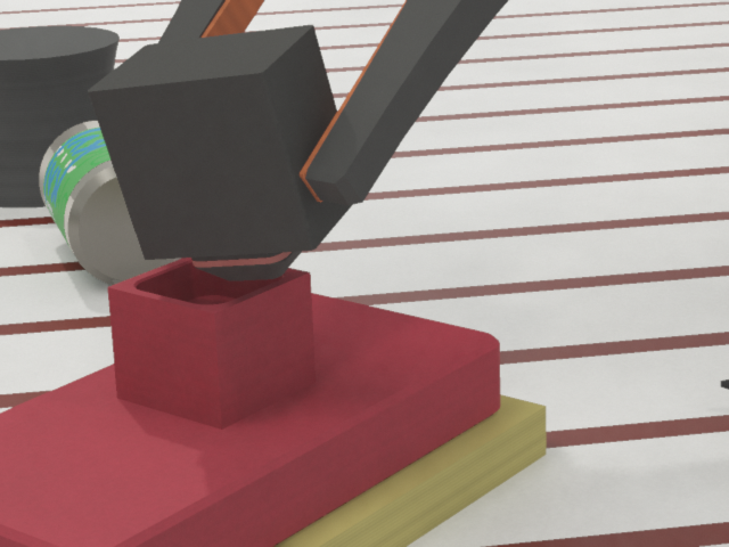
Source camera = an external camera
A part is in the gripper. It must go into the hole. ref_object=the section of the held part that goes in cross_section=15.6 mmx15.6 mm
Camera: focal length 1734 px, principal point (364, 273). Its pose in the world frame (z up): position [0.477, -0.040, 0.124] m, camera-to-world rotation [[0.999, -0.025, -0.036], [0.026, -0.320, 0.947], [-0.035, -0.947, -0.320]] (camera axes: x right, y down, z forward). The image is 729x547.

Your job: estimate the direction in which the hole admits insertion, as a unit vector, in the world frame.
[0.00, 0.00, -1.00]
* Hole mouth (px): (209, 279)
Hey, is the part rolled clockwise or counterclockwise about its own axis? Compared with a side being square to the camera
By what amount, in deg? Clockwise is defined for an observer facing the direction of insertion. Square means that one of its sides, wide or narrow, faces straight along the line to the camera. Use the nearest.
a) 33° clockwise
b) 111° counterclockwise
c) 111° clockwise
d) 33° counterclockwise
a
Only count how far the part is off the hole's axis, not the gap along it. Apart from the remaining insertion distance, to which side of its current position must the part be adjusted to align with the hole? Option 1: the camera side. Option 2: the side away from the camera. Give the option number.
2
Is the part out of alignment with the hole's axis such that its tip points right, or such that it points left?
Right
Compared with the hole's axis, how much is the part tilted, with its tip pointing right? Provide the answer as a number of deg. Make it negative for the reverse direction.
13
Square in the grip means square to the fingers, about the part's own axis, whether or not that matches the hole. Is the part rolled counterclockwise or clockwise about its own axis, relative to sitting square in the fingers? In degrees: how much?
15° counterclockwise
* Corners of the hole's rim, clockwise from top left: (126, 285), (206, 254), (292, 273), (213, 307)
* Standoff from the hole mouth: 3.9 mm
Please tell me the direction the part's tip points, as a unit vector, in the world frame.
[0.21, 0.11, -0.97]
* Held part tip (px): (264, 265)
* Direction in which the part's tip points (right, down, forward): [0.25, 0.88, 0.41]
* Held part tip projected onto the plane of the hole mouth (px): (265, 289)
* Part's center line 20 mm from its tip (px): (226, 141)
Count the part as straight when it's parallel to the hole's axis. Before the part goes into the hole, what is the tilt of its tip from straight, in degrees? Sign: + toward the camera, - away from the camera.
-5°
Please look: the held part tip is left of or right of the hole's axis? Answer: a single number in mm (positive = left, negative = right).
-8.3
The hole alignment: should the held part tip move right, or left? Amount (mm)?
8.3 mm left
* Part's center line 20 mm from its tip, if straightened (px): (257, 133)
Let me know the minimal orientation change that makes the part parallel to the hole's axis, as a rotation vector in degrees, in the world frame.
[-7, 12, 0]
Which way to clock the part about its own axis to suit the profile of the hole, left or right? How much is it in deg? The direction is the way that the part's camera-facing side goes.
14° left
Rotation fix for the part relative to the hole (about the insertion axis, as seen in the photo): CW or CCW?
CW
